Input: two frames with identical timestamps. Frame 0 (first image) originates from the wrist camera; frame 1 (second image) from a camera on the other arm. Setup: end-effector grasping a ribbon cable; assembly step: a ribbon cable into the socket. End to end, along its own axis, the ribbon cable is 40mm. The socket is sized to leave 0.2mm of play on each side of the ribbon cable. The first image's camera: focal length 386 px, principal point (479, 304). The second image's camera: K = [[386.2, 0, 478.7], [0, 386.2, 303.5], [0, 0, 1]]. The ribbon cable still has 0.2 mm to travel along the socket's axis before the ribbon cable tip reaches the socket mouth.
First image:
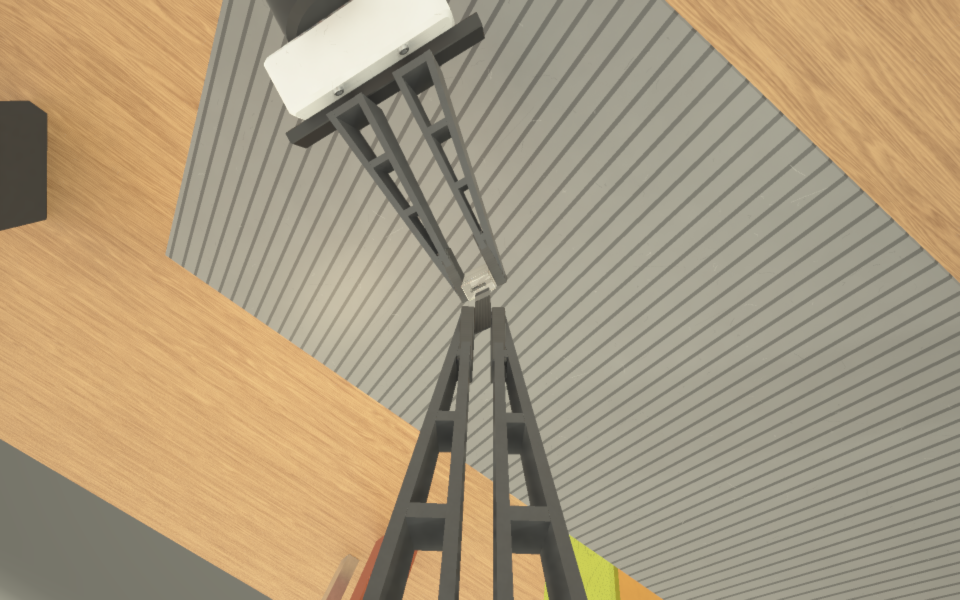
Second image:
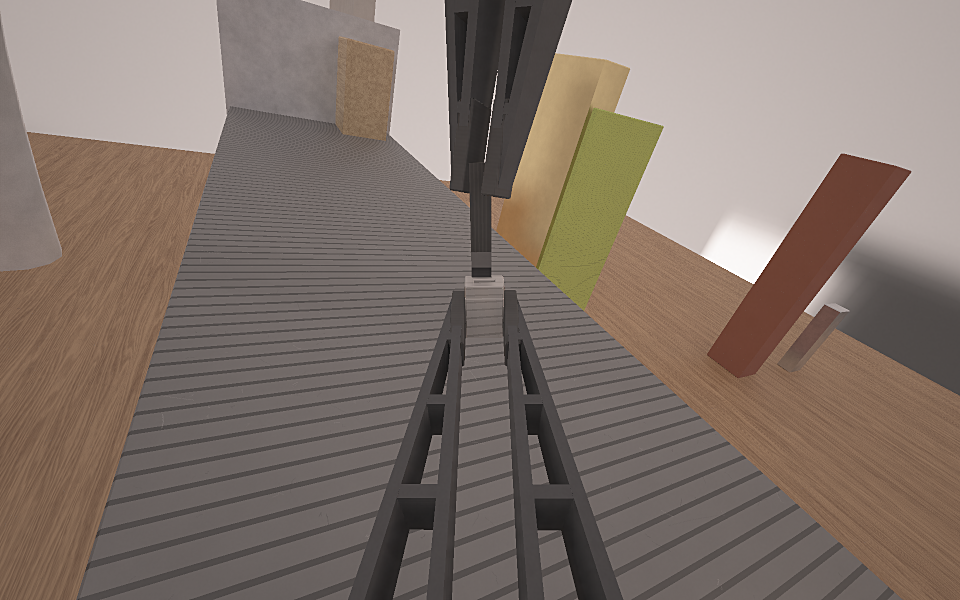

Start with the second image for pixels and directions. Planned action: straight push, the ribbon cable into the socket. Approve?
Not yet. Tilt the ribbon cable's back end 3.7 degrees to the near side, pivoting on its tip. Shift the ribbon cable 1.0 mm right and 2.5 mm to the near side. Then push it straight in.

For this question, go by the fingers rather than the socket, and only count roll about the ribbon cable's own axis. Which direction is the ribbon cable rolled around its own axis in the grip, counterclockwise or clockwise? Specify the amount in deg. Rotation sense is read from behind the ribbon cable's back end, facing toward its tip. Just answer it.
counterclockwise, 28.3 degrees
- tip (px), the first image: (482, 291)
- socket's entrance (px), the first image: (478, 287)
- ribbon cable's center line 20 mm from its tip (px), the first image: (482, 308)
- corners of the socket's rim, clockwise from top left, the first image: (470, 289), (484, 282), (486, 285), (471, 292)
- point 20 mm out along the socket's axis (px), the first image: (476, 301)
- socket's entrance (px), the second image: (484, 280)
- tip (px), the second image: (481, 276)
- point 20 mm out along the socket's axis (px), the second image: (484, 229)
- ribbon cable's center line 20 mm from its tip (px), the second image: (480, 224)
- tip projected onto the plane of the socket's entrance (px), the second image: (481, 277)
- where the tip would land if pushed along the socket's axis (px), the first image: (482, 291)

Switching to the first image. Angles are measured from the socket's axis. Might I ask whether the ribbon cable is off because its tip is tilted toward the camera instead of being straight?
Yes

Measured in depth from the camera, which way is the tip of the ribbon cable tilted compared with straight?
Toward the camera
